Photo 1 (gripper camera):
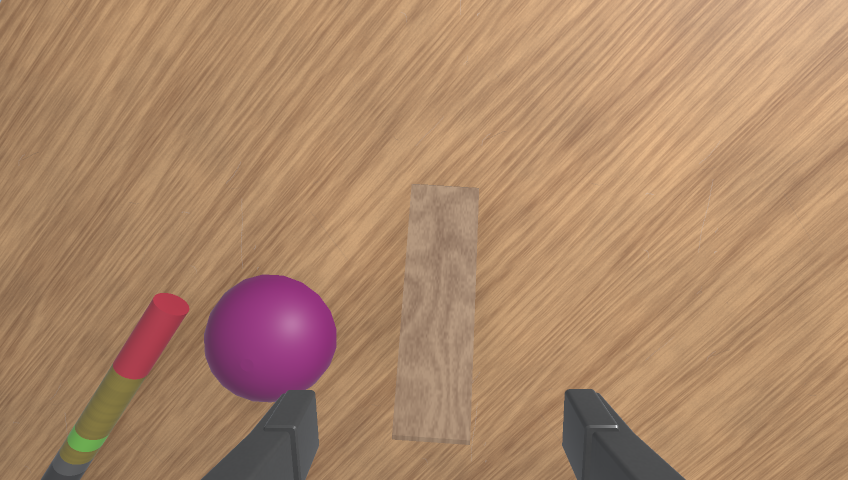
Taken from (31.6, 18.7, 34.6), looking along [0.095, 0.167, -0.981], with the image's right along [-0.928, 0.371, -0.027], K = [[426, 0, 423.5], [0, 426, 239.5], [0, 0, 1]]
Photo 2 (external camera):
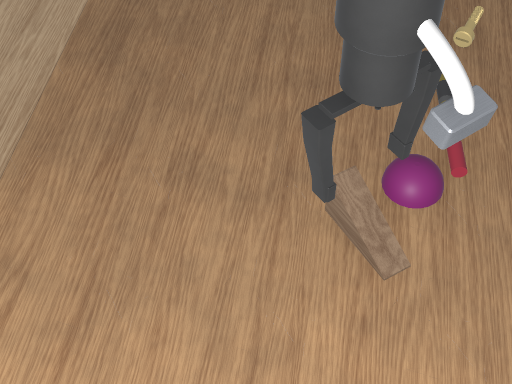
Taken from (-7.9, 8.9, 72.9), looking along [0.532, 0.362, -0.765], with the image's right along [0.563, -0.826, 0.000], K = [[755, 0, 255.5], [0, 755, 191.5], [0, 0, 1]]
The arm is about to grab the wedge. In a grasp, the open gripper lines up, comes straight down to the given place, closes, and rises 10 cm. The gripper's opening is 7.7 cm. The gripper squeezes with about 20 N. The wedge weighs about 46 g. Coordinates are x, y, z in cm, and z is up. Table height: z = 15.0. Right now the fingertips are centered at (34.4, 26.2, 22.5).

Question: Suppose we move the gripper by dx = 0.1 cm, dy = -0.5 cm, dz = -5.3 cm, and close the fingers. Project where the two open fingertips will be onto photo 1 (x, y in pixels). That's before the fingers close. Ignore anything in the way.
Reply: (343, 336) and (520, 334)

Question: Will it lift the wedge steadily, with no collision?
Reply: Yes.

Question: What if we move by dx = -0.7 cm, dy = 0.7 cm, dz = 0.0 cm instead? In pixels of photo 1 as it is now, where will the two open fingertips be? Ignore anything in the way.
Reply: (345, 429) and (590, 429)

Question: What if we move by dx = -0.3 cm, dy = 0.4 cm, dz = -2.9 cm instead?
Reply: (350, 380) and (553, 380)
